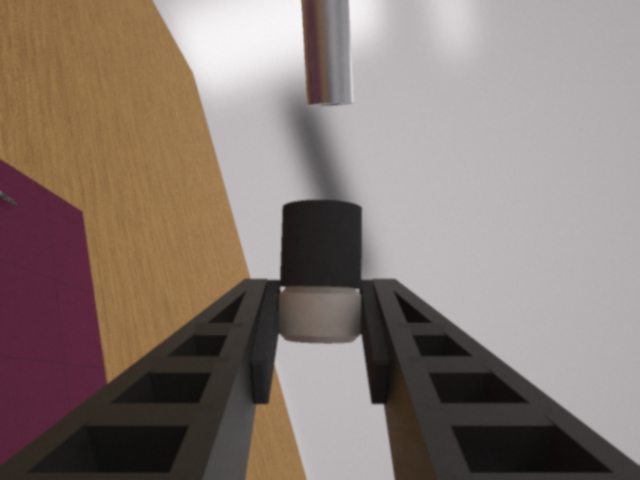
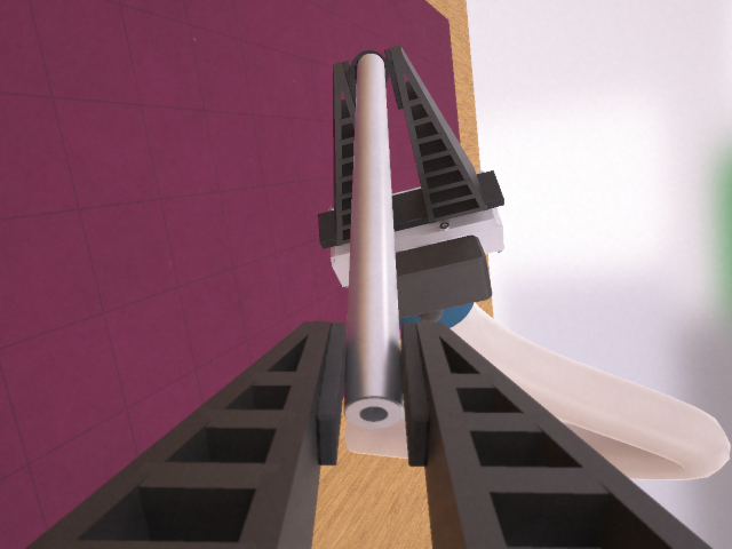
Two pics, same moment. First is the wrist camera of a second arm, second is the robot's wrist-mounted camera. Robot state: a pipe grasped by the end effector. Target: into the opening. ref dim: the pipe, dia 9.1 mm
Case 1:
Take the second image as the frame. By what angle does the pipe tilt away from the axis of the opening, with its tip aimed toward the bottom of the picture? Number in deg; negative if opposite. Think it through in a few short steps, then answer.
Tip at [370, 67]
50 mm back along its center line: [371, 143]
If it were straight, that would be at [368, 70]
The difference has a component of 74.0 px toward the bottom of the picture
At about 4.15 px/mm, that's 74.0 / 4.15 = 17.8 mm
Its back end leans asin(17.8 / 50) = 21° that way, so its tip points toward the top of the picture
So: -21

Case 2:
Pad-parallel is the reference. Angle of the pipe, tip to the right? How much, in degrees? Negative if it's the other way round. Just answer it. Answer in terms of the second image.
-1

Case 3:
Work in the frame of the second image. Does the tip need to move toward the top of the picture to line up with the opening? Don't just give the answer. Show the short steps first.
Tip at [370, 67], opening at [369, 71]
Gap along the axis ≈ 21.0 mm
Pushed straight in, it lands at [371, 66]
Its miss has a component of 5.4 px toward the top of the picture
Scale that way ≈ 2.9 px/mm
Offset = 5.4 / 2.9 = 1.9 mm
So: No
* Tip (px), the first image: [330, 104]
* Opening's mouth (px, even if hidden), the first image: [322, 208]
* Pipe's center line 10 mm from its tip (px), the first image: [327, 50]
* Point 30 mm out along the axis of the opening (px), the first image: [325, 57]
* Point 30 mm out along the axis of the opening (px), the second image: [368, 74]
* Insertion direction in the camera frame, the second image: [0.02, -0.39, 0.92]
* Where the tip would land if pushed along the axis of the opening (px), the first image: [328, 210]

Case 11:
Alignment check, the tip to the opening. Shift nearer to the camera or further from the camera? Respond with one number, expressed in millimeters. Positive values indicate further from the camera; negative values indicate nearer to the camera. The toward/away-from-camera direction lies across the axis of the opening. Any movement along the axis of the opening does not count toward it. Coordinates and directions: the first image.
-1.6
